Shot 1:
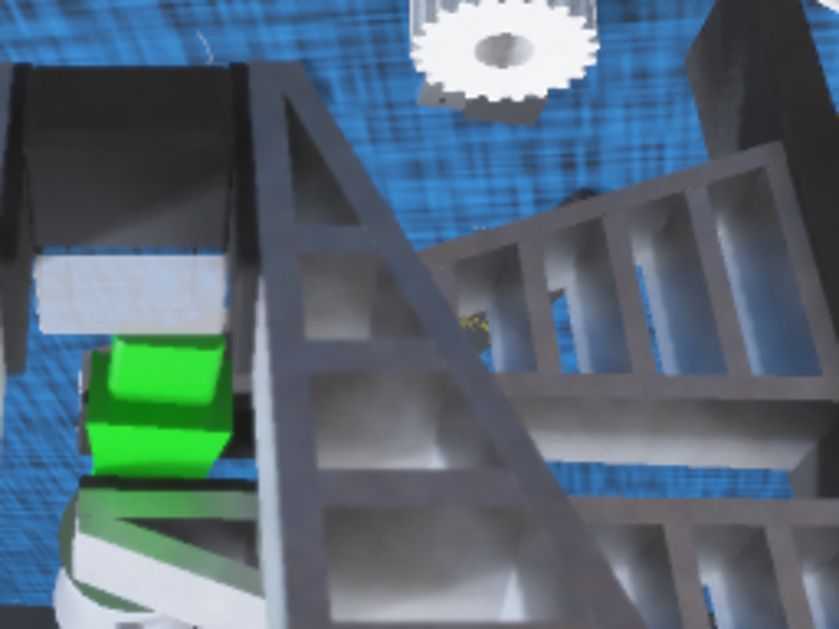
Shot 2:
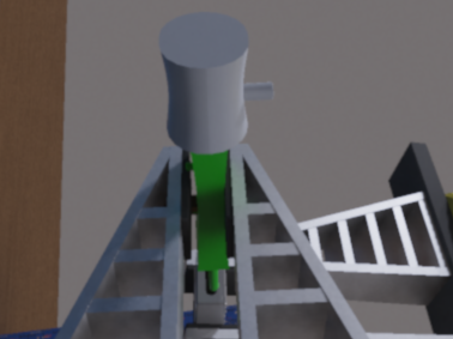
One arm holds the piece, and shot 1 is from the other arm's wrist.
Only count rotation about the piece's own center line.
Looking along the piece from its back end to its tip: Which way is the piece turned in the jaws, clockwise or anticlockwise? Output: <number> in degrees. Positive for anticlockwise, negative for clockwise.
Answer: 2
